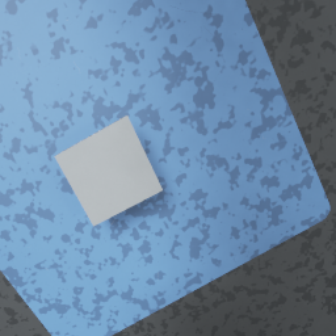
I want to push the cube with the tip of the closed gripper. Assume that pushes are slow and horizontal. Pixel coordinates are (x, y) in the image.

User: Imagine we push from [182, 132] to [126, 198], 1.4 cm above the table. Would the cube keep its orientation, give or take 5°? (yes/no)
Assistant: no
